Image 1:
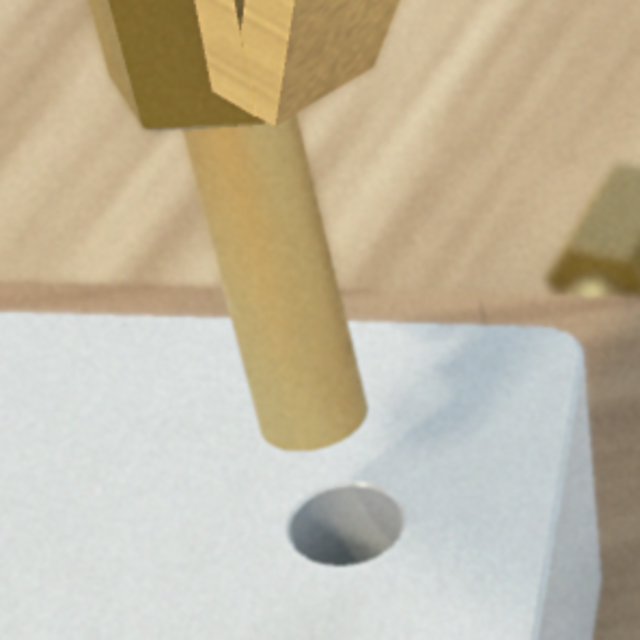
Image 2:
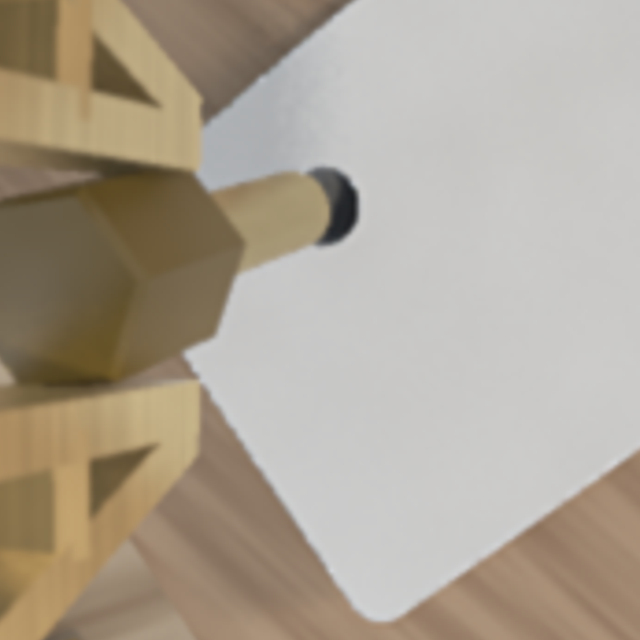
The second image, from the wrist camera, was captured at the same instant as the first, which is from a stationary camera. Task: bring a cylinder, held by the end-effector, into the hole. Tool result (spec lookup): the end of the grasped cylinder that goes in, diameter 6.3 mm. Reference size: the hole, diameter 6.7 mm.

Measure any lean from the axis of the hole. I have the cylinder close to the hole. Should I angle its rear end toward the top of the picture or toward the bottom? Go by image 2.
Top

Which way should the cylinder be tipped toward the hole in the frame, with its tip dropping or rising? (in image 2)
dropping

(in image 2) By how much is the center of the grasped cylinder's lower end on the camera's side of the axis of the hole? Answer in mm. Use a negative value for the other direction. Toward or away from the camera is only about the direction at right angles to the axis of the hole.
0.9

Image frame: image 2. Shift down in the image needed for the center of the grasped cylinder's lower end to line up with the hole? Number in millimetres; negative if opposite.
-0.4
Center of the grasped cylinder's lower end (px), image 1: [314, 417]
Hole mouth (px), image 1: [346, 523]
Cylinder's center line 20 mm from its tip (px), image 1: [240, 124]
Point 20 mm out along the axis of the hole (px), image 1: [309, 263]
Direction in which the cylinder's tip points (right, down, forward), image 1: [0.14, 0.84, 0.53]
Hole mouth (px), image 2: [321, 206]
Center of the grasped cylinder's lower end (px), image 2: [291, 210]
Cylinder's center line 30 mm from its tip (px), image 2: [110, 271]
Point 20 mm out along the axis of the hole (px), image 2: [223, 200]
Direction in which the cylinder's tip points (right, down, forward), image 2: [0.30, -0.21, 0.93]
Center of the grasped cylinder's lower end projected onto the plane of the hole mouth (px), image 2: [330, 212]
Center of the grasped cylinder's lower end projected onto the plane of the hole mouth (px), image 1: [329, 527]
